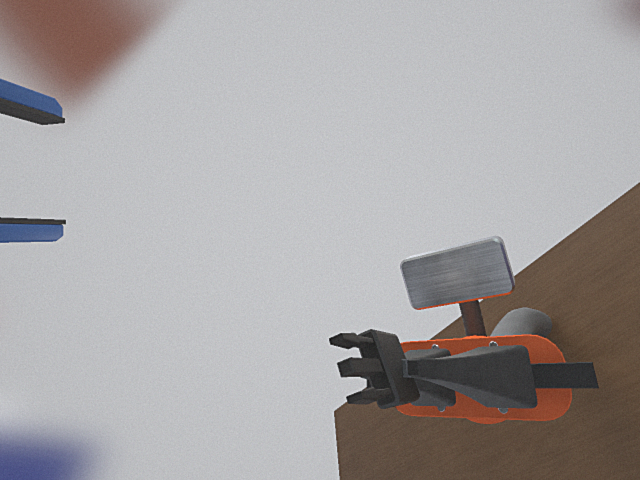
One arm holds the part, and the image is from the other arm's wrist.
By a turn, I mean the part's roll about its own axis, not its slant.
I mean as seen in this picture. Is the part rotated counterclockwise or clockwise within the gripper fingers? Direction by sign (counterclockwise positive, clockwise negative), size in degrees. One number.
+17.6
